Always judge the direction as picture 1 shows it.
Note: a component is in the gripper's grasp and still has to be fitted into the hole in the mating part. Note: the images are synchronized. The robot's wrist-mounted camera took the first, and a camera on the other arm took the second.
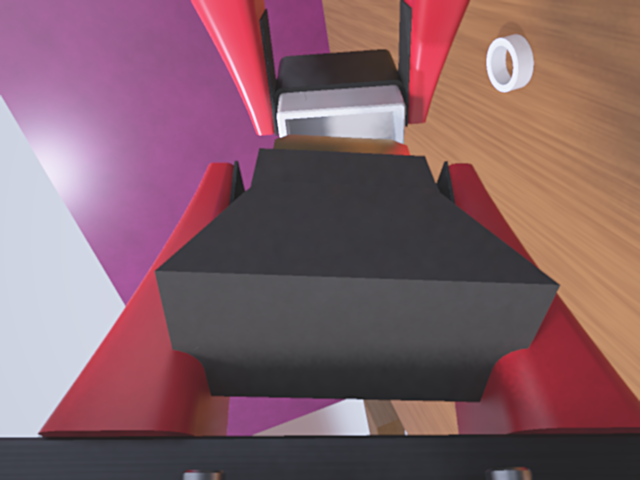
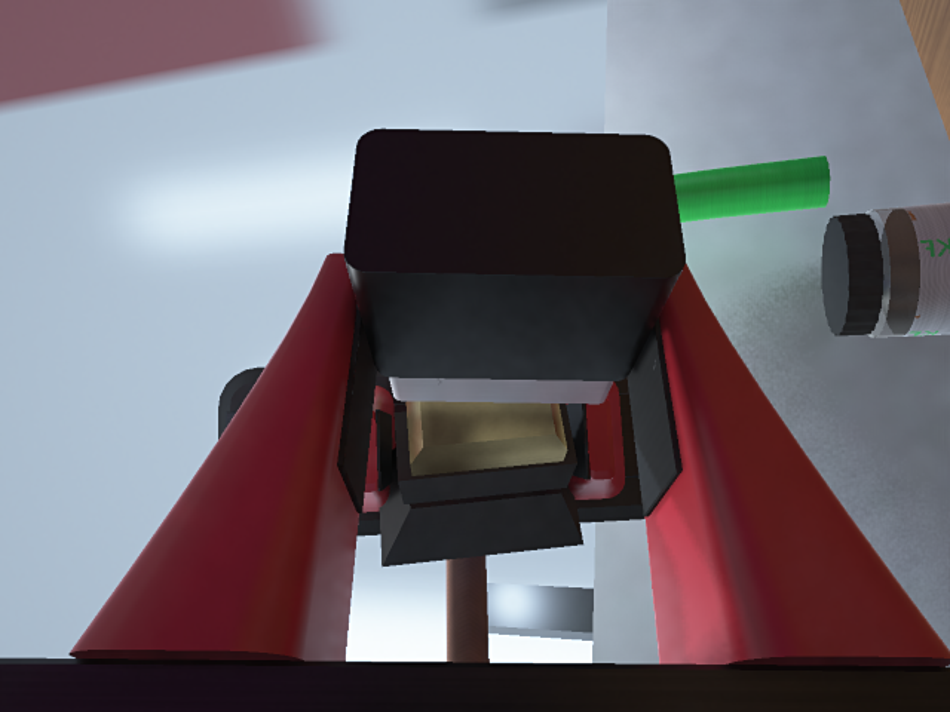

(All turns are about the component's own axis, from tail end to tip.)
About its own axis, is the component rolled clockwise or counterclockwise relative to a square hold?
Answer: Clockwise

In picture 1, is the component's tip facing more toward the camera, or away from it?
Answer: Away
